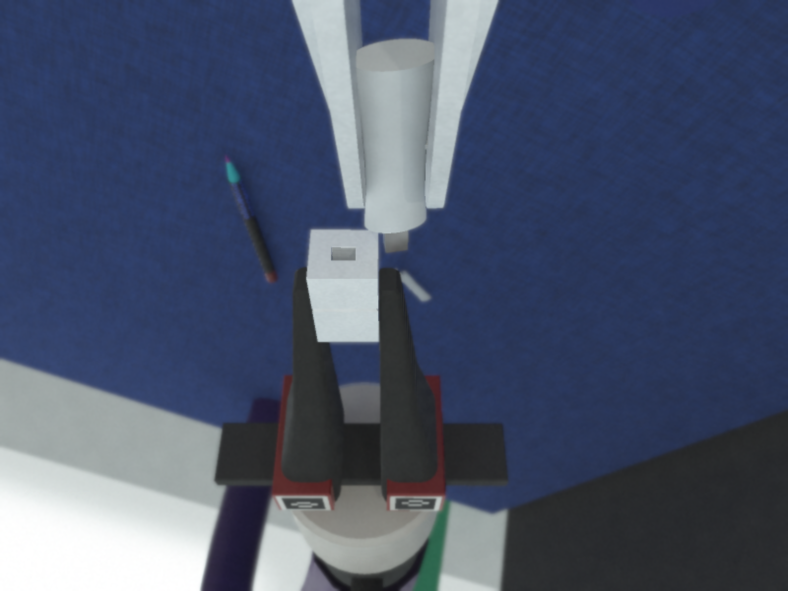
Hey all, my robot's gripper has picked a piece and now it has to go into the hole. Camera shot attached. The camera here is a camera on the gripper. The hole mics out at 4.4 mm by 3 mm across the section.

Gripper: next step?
Swing the piece's rear end 9° away from the viewer, pivoting on its leading end. Roll it 9° clockwise, as seen from its rear end. Shift the piece 9.6 mm to the left and 1.1 mm toward the viewer. Then push it straight in.
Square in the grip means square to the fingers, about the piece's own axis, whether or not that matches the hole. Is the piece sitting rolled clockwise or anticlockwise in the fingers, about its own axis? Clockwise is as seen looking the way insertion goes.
anticlockwise
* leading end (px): (395, 245)
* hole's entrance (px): (343, 253)
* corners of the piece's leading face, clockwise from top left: (383, 241), (405, 238), (407, 250), (385, 253)
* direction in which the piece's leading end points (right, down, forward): [0.00, 0.41, 0.91]
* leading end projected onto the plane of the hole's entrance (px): (395, 247)
